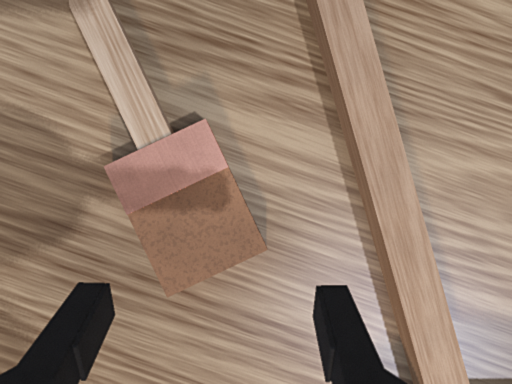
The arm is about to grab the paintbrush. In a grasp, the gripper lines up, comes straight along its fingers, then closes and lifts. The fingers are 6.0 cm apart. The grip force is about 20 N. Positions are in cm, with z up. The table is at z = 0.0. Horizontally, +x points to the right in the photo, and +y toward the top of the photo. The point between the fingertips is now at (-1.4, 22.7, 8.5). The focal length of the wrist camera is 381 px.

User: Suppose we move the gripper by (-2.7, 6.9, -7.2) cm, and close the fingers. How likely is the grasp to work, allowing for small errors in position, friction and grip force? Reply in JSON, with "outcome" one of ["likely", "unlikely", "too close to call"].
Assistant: {"outcome": "unlikely"}

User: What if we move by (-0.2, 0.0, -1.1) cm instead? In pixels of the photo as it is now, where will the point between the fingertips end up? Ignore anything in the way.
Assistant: (212, 290)
